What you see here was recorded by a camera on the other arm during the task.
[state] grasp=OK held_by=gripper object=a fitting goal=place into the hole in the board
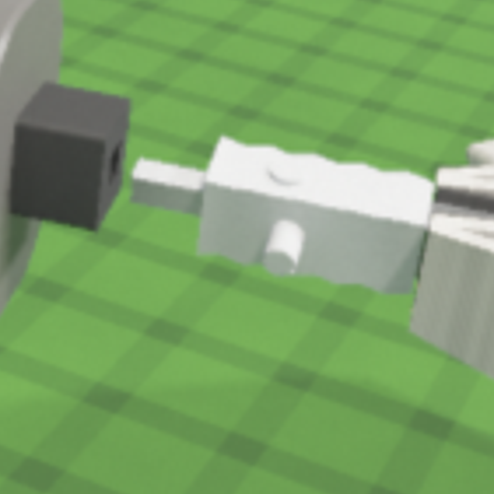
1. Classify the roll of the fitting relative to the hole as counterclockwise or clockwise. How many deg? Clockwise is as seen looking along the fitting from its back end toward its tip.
Unclear from this view: somewhere between 4.0° clockwise and 48.0° counterclockwise. A closer look or another angle would help.

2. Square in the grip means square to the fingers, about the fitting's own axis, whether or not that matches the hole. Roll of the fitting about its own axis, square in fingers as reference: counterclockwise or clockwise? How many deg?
Can't tell exactly from this view: somewhere between 36.0° clockwise and 16.0° counterclockwise. A closer look or another angle would help.

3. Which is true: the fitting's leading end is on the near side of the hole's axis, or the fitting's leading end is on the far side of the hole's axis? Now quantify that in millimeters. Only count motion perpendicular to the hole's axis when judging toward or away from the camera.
Hard to tell from this view: somewhere between 7.0 mm to the far side and 18.0 mm to the far side. I'd look again from closer, or from another side.

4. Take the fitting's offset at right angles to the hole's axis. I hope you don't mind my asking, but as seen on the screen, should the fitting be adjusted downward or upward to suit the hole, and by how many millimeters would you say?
Upward, 1.5 mm

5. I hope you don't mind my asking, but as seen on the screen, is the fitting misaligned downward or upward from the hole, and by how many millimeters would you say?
Downward, 1.5 mm

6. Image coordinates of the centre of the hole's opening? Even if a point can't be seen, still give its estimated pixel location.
(114, 164)

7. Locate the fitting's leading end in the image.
(134, 180)

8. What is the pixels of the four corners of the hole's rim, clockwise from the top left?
(120, 139), (117, 173), (107, 189), (111, 155)

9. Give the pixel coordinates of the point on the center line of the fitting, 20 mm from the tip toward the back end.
(288, 211)

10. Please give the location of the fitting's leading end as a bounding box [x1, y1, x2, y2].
[129, 159, 139, 202]

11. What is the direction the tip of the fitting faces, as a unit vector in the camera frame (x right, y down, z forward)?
[-0.96, -0.19, 0.20]

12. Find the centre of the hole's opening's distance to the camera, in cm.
18.6 cm

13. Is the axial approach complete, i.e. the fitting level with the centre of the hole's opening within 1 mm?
Yes

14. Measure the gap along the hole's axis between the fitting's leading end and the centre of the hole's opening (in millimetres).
0.2 mm

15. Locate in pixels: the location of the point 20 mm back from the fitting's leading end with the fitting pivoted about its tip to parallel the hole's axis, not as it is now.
(288, 212)

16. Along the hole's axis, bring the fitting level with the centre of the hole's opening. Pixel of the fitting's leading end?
(133, 180)
